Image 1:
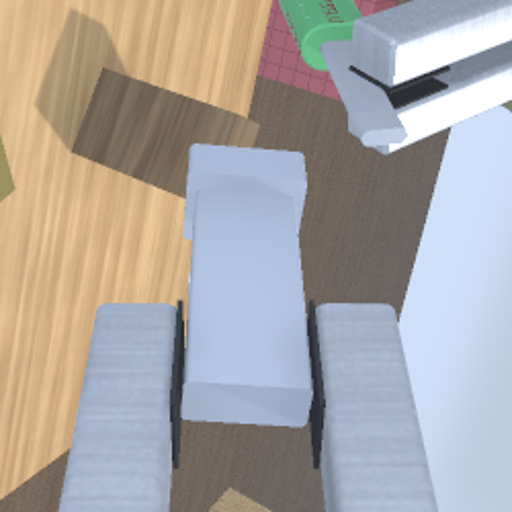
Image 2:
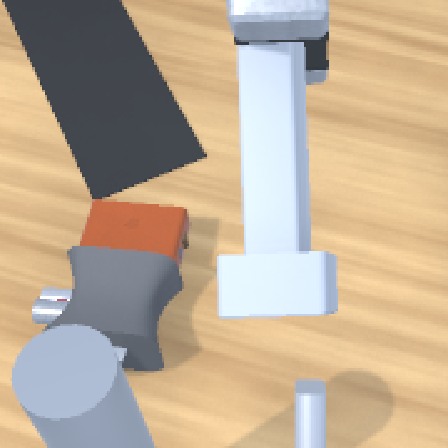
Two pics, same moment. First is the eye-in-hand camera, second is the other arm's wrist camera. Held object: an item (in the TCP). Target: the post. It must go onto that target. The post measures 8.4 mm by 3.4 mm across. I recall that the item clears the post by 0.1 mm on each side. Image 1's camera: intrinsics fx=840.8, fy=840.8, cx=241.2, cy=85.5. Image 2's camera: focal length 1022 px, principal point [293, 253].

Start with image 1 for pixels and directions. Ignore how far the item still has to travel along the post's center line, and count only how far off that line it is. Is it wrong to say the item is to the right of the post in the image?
Yes

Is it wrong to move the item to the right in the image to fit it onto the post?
No

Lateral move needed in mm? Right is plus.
26 mm

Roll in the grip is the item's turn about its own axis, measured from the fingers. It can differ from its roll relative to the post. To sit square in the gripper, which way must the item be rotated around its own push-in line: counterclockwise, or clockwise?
It must be rotated counterclockwise, by 5 degrees.

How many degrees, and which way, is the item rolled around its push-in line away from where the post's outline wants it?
7° clockwise.

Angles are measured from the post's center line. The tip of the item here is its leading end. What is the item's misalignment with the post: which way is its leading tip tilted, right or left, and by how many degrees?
Right, 7 degrees

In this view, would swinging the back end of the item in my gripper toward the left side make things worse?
Yes
